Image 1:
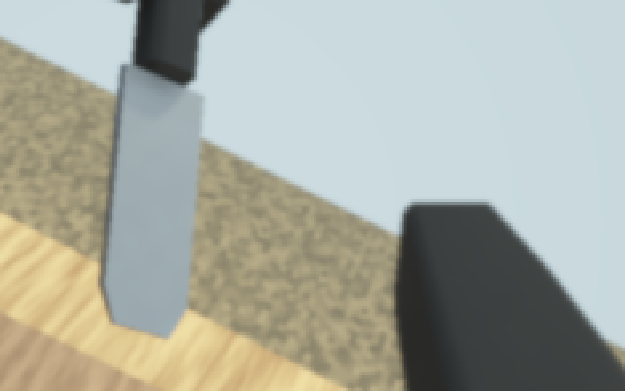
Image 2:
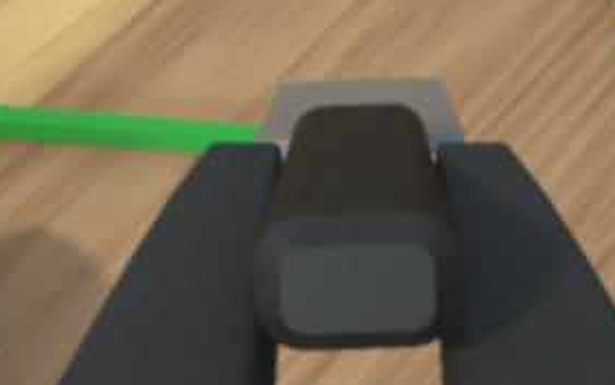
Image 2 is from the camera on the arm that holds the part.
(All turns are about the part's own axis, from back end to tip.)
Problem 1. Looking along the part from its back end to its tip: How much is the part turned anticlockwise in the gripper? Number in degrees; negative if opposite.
2
